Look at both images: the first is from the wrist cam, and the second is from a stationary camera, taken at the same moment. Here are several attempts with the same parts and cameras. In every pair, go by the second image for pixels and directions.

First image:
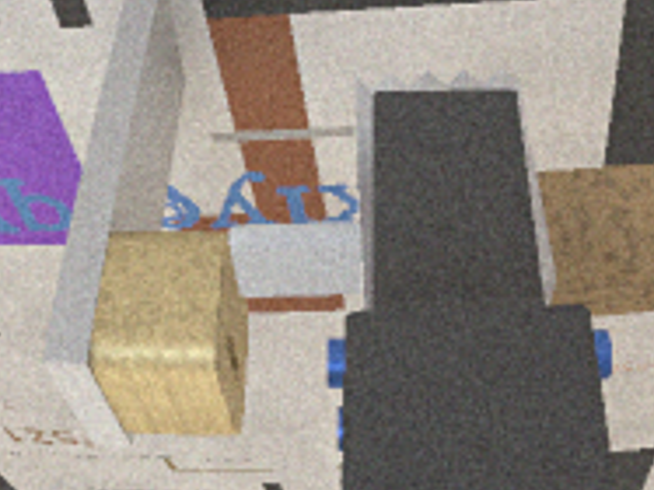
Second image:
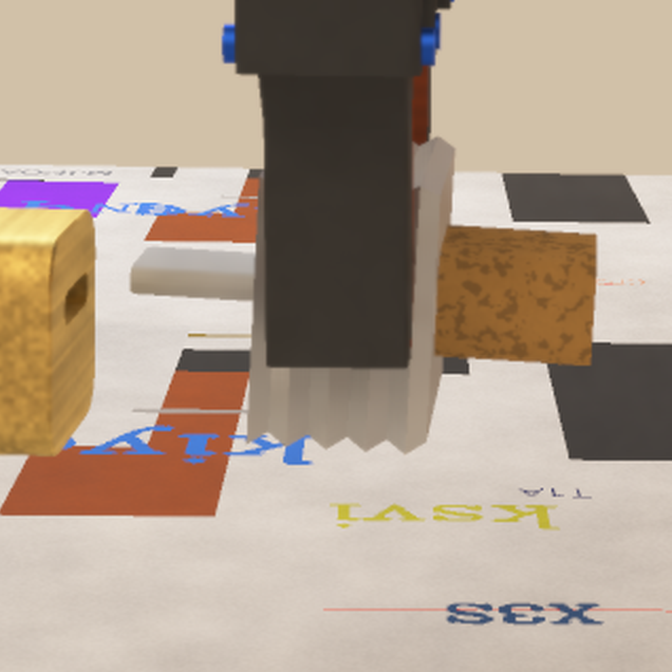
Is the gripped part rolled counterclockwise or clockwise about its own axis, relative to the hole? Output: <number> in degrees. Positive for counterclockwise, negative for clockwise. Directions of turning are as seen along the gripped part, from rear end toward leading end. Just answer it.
1
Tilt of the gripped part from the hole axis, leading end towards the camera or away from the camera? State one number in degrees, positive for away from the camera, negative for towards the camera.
0
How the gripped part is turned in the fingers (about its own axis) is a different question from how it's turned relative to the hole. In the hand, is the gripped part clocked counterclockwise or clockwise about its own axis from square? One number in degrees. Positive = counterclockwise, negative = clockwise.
0
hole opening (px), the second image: [76, 298]
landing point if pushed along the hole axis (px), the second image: [110, 268]

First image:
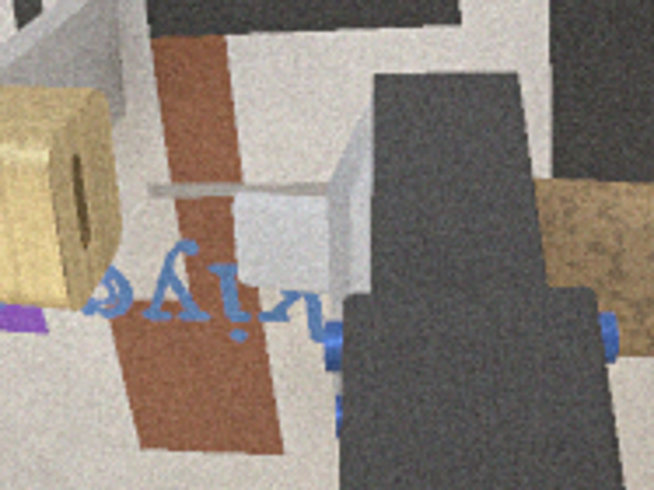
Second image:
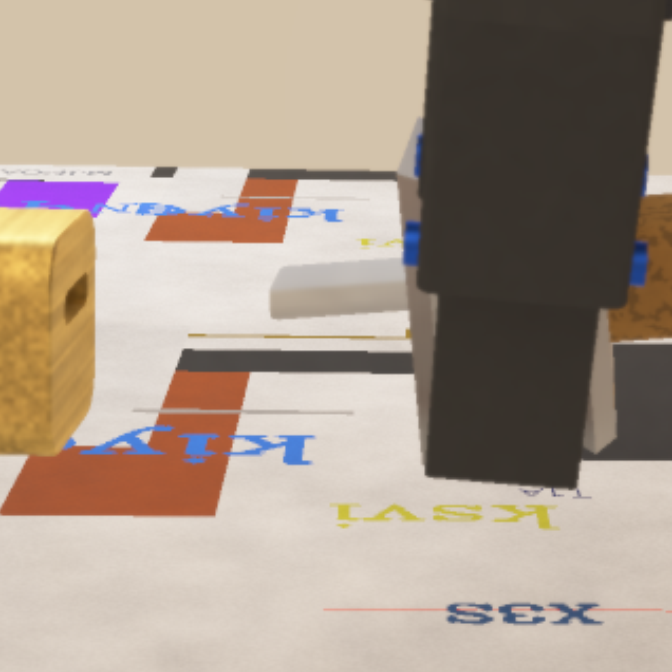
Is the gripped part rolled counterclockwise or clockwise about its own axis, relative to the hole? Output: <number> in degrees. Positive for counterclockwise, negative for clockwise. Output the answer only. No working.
2
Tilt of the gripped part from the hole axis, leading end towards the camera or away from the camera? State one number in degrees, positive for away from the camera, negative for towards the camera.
2
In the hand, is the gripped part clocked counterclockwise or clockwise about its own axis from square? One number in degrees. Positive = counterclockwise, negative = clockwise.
-25
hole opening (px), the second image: [76, 298]
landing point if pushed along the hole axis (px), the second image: [71, 287]

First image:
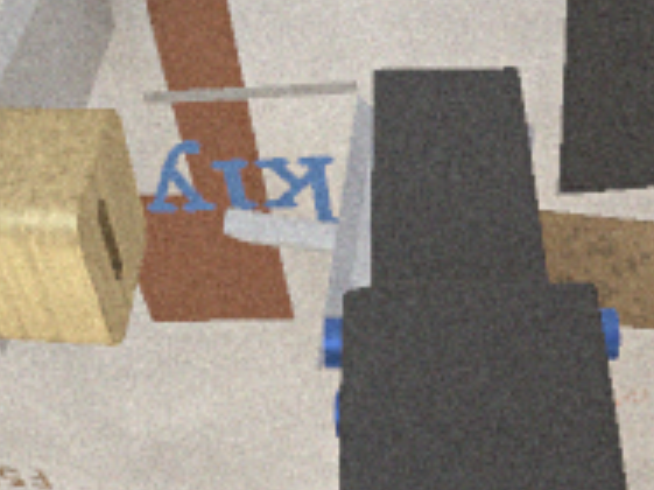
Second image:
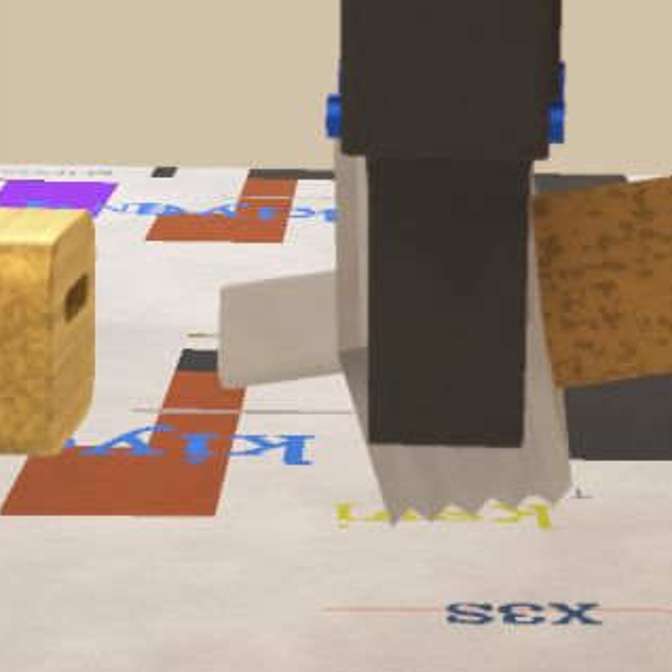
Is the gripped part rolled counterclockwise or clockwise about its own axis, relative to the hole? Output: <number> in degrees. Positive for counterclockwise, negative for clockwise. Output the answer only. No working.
38
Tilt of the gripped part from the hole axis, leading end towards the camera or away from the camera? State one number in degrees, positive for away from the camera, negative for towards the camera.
4
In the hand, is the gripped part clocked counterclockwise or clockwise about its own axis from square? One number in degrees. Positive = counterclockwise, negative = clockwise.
29
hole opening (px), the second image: [76, 298]
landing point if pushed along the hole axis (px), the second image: [75, 333]

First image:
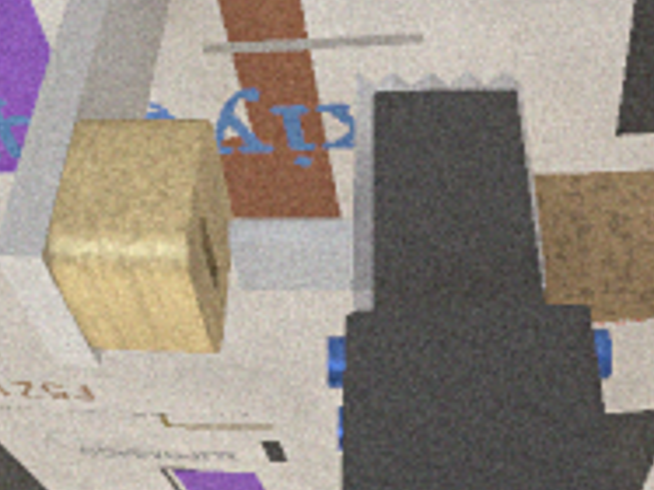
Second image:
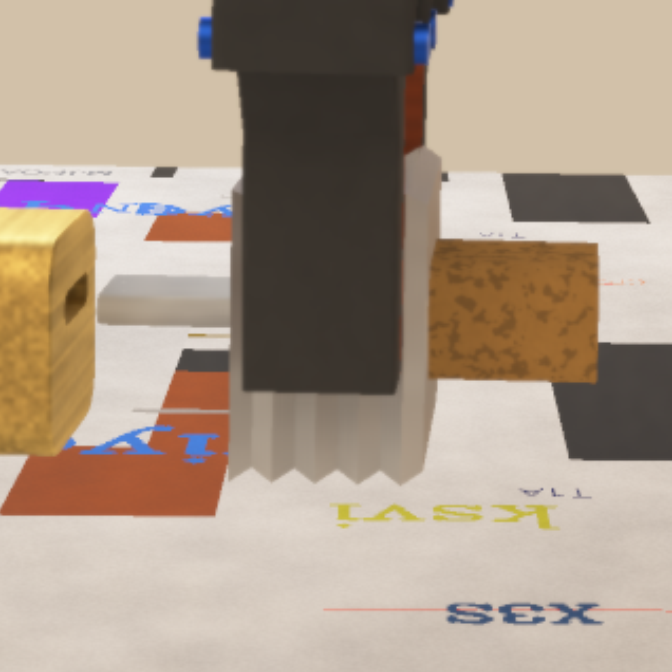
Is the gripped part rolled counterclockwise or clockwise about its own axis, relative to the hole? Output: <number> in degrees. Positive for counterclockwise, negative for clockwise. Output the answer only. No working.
0
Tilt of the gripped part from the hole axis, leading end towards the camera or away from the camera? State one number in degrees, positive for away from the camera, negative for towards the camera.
0
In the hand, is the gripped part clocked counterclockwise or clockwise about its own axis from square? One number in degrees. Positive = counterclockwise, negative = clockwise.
0
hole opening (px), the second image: [76, 298]
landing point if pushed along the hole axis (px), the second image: [76, 298]
